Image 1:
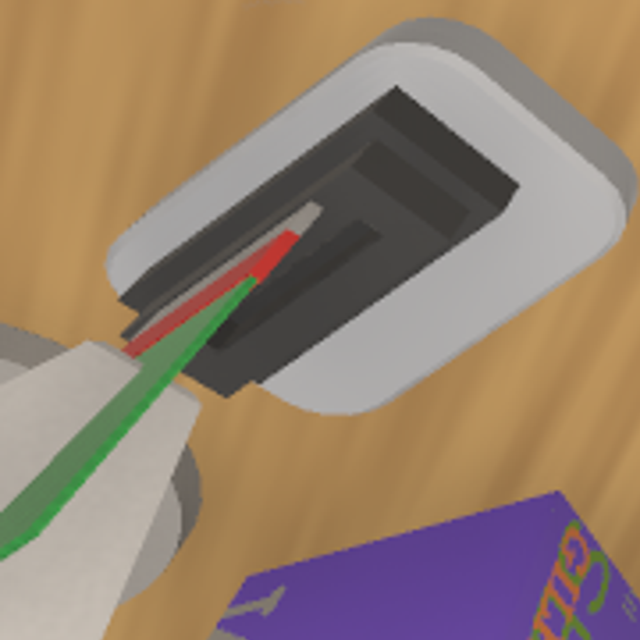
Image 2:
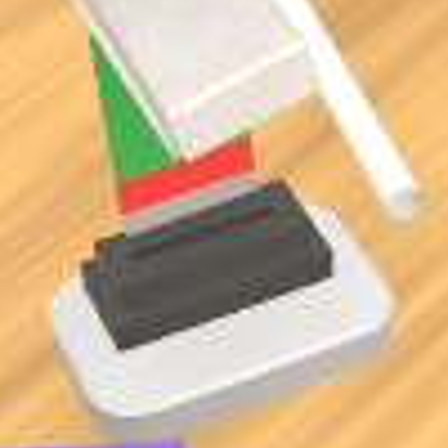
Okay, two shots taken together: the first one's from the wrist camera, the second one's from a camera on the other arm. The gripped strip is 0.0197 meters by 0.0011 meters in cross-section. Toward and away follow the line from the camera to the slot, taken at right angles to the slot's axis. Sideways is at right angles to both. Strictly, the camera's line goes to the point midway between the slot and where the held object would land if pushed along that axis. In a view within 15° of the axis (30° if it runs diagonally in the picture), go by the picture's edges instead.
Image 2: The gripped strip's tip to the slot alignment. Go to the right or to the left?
right
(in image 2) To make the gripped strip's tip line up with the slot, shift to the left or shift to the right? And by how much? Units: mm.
right, 1 mm
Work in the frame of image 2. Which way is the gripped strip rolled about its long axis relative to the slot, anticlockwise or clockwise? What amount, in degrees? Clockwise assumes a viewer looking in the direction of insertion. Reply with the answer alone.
0 degrees
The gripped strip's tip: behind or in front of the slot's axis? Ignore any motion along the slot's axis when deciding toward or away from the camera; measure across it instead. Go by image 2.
behind
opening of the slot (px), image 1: (285, 288)
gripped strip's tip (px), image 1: (238, 262)
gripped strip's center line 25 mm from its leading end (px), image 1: (34, 487)
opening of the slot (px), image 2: (202, 231)
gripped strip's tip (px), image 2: (191, 210)
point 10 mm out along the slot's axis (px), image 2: (196, 177)
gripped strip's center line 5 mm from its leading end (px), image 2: (187, 184)
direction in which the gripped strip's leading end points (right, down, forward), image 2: [0.04, 0.82, 0.58]
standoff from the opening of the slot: 0 mm
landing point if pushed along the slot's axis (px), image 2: (191, 213)
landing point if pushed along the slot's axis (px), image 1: (241, 258)
